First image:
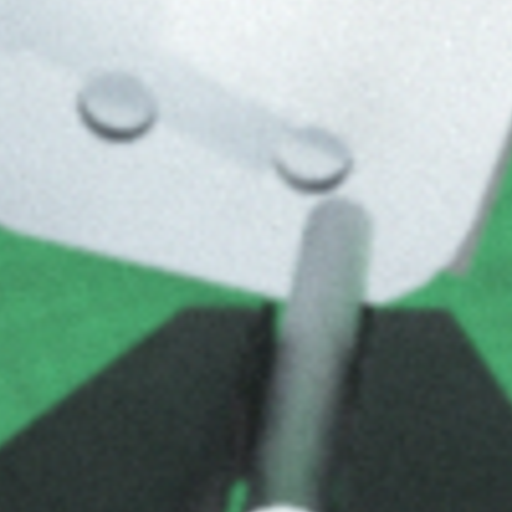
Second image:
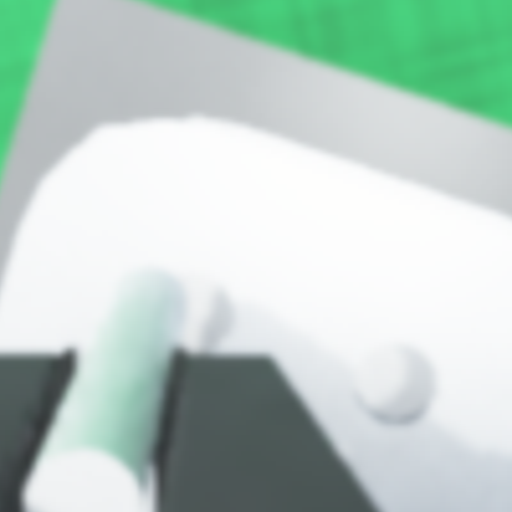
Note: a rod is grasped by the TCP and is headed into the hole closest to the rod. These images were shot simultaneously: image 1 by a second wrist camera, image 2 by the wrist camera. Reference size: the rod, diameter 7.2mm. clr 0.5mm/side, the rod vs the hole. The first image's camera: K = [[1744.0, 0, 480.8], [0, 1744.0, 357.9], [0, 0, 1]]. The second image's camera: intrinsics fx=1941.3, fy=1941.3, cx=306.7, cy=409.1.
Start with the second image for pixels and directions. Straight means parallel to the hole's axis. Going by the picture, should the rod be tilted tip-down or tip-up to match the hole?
tip-down

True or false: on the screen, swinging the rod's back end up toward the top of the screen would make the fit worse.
False

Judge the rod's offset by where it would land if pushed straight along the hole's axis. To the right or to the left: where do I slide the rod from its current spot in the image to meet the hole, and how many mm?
To the right, 2.7 mm

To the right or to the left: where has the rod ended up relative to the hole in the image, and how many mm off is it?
To the left, 2.7 mm

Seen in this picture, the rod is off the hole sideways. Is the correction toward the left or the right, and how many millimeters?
Toward the right, 2.7 mm

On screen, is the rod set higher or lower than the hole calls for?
higher

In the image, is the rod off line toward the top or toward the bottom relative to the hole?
Toward the top

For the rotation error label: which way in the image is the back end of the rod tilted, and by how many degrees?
Right, 3°

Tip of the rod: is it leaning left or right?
Left.
